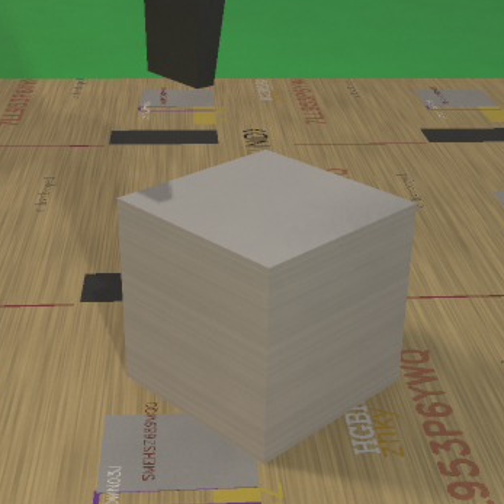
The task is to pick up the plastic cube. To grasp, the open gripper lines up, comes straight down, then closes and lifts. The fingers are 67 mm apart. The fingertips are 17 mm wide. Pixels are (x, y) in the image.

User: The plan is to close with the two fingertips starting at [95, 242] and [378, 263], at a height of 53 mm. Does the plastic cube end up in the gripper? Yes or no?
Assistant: No
